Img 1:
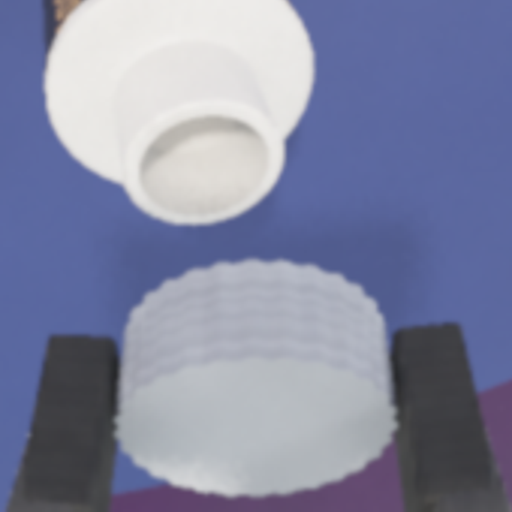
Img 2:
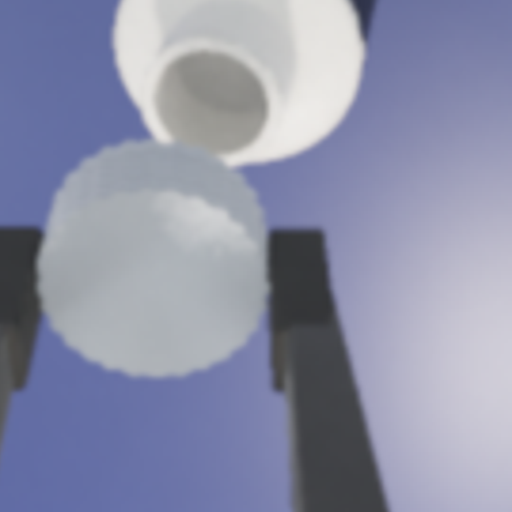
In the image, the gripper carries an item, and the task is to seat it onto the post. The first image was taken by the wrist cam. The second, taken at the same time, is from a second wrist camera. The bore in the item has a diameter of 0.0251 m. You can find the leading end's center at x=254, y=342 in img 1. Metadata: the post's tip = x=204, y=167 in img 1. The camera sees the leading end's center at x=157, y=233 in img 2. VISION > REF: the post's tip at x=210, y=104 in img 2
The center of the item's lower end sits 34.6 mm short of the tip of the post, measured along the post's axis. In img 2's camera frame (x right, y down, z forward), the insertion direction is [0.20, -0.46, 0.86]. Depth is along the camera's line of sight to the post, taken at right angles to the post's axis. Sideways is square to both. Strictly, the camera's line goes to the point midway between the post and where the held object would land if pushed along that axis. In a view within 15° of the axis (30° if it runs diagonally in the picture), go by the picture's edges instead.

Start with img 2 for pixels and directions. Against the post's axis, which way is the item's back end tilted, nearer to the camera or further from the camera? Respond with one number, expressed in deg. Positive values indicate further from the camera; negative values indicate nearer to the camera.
-6
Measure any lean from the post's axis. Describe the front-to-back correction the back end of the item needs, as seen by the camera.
Leaning away from the camera
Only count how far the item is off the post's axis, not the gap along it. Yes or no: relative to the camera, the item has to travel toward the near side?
Yes
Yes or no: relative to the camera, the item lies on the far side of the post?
Yes
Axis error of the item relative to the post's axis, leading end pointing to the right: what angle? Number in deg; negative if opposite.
-10
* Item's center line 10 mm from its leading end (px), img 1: x=255, y=413
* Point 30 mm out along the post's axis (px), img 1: x=250, y=323
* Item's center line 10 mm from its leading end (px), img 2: x=153, y=276
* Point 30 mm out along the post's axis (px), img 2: x=162, y=203
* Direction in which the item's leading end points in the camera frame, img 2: [0.00, -0.45, 0.89]
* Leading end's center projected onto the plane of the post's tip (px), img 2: x=213, y=115
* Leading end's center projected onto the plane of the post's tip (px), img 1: x=201, y=157
